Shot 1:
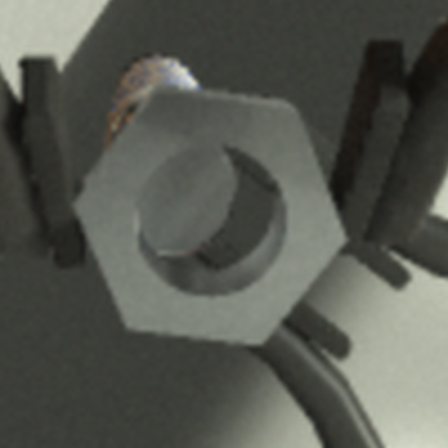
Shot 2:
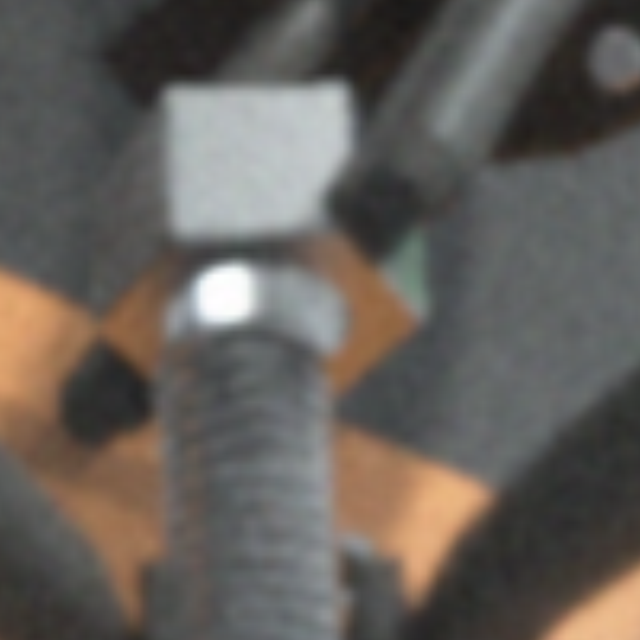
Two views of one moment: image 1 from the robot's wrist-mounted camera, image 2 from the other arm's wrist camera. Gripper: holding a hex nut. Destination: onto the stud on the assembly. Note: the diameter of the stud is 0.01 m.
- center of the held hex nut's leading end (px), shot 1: (205, 203)
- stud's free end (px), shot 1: (171, 191)
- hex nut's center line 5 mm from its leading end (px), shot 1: (208, 213)
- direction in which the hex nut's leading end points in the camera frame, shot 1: [-0.03, -0.29, 0.96]
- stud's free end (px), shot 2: (242, 361)
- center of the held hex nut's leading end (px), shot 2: (258, 325)
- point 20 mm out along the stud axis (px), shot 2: (229, 55)
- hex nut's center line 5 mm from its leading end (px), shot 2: (255, 245)
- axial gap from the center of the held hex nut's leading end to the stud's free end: 0.7 mm
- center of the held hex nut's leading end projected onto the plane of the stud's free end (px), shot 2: (259, 335)
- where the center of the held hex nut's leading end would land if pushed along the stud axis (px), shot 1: (204, 201)
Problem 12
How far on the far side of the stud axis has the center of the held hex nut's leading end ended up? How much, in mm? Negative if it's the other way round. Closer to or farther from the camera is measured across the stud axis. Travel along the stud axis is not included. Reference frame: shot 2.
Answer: -2.4
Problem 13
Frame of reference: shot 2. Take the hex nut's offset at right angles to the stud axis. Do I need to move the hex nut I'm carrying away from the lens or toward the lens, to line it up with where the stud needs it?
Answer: I need to move it away from the lens.
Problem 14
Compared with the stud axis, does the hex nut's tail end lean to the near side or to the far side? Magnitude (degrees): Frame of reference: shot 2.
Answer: 0.0°
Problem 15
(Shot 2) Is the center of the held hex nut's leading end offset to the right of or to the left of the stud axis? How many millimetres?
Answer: right, 1.0 mm
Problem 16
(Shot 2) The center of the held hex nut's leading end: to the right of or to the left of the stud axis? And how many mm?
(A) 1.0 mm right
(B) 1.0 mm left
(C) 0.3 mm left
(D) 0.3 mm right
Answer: A
